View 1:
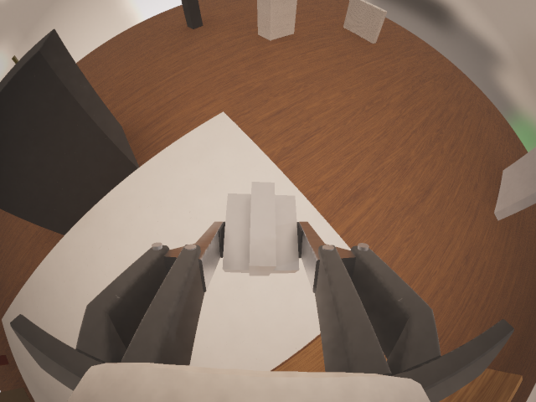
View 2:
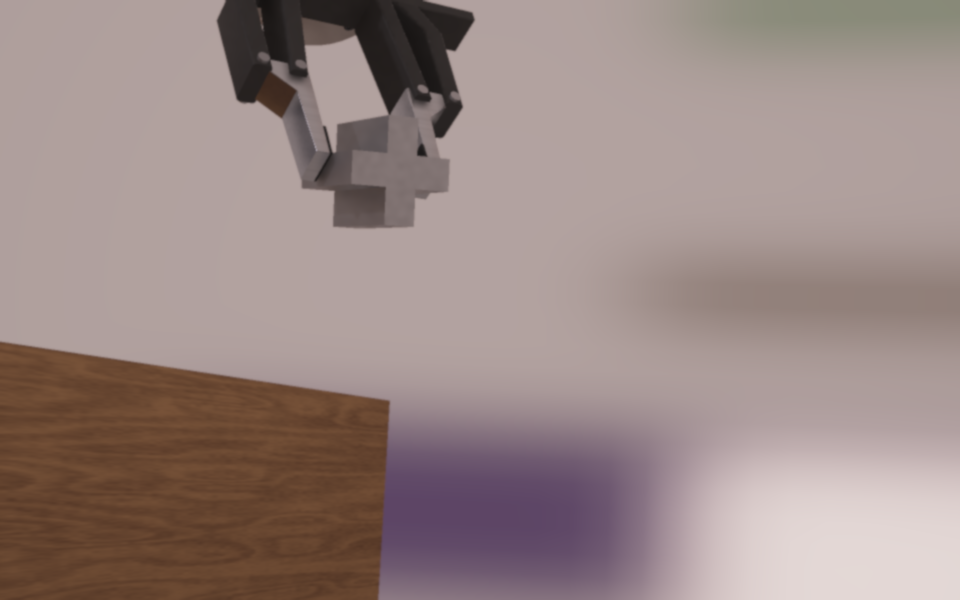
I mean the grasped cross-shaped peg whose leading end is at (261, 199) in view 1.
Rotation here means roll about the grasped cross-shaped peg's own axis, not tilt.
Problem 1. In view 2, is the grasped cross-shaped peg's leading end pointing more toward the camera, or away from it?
toward
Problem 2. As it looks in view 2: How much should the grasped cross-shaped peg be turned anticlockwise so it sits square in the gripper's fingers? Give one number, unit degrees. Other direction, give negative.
-4.0
